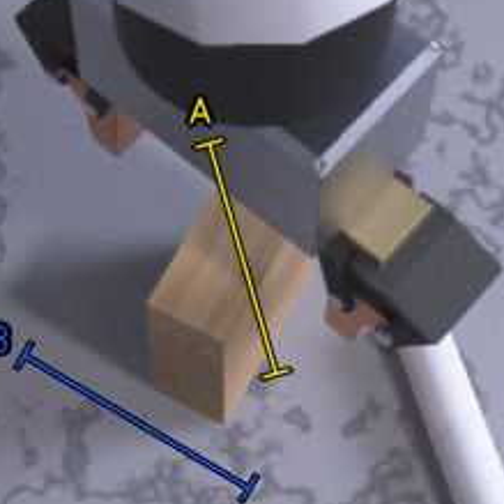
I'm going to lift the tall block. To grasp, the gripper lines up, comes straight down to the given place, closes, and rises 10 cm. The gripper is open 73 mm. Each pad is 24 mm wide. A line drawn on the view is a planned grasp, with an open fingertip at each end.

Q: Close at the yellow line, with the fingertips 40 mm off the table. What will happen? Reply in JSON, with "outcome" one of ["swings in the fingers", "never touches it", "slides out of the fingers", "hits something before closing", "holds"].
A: {"outcome": "holds"}
